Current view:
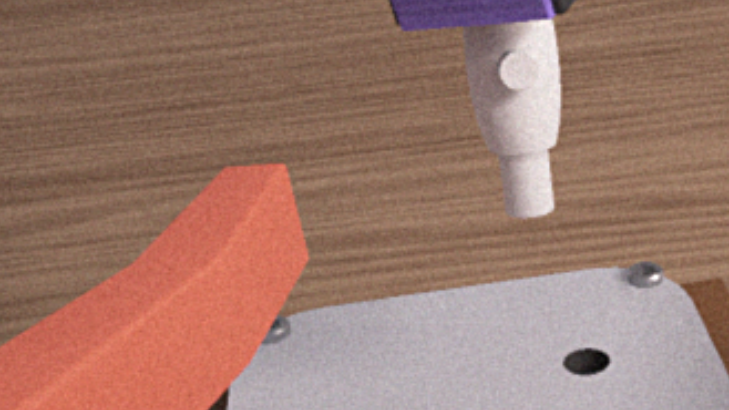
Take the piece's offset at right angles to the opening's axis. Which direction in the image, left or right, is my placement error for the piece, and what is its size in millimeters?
Left, 6 mm

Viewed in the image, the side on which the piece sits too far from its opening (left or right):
Left

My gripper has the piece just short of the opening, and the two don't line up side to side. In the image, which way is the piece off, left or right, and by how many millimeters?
Left, 6 mm

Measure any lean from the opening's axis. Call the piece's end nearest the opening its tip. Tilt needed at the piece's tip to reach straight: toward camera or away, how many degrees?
Away, 12°

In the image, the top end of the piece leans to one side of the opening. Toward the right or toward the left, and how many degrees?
Toward the left, 2°
